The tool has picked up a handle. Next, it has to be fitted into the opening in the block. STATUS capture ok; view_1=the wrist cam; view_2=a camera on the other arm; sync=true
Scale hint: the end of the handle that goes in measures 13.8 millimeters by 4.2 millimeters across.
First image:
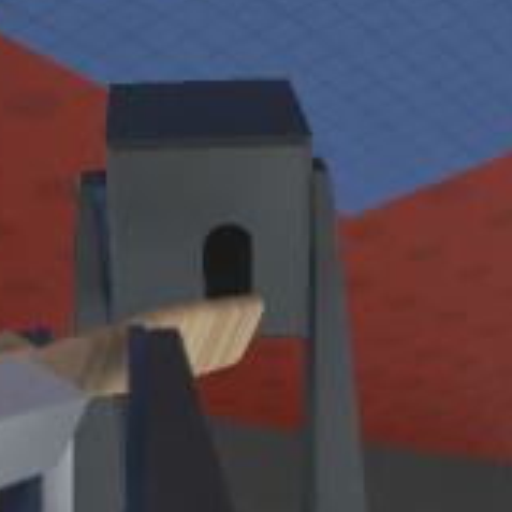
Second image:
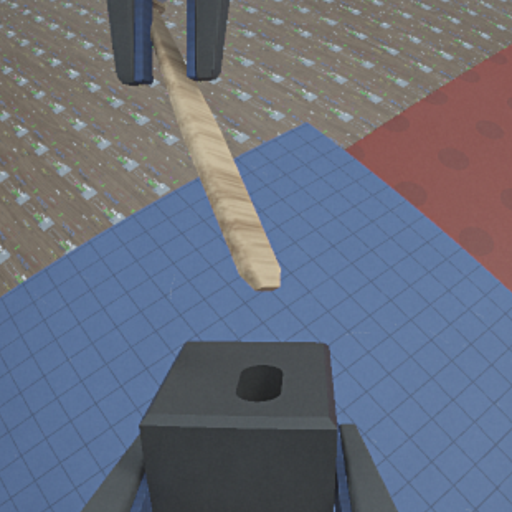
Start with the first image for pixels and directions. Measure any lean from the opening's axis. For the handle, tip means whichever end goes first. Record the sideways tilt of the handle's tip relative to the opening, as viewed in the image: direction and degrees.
Right, 19.6°
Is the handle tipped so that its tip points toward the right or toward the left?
Its tip points toward the right.
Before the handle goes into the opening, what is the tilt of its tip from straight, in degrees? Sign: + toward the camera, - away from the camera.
-29.3°
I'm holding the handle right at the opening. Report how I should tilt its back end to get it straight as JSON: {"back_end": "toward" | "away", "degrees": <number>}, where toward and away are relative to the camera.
{"back_end": "away", "degrees": 29.3}
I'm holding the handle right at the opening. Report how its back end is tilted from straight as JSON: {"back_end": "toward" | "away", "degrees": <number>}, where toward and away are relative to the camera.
{"back_end": "toward", "degrees": 29.3}
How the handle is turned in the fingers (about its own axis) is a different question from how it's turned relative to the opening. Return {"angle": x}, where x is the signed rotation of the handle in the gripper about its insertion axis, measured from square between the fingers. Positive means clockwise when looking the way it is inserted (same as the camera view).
{"angle": 27.8}
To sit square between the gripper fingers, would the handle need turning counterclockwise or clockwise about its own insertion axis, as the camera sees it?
Counterclockwise
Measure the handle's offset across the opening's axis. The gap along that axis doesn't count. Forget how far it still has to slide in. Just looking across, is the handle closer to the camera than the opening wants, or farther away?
farther away
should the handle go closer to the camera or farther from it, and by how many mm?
closer to the camera, 1.5 mm
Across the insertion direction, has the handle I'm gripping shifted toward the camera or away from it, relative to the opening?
It has shifted away from the camera.
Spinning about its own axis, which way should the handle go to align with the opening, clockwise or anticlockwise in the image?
It should go anticlockwise.
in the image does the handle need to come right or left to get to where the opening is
left
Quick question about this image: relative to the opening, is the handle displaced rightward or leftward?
It's displaced rightward.
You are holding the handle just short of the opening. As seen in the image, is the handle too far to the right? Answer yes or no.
Yes
